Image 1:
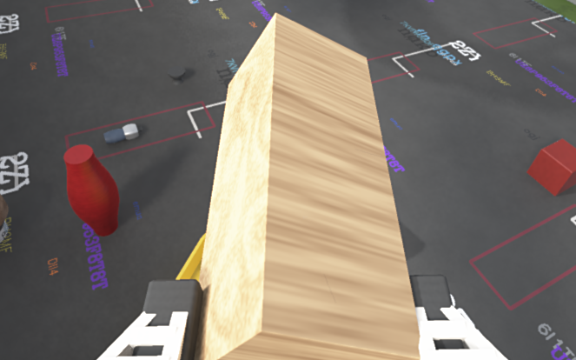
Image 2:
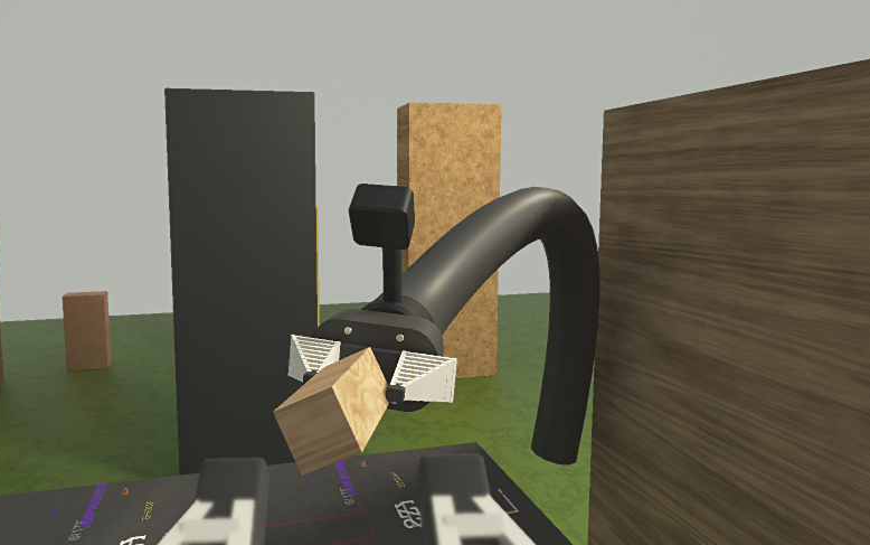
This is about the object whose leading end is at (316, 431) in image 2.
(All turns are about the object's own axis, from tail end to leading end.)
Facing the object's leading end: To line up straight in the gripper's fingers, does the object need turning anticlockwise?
No

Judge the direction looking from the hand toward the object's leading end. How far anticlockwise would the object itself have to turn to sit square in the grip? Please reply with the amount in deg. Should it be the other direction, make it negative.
31
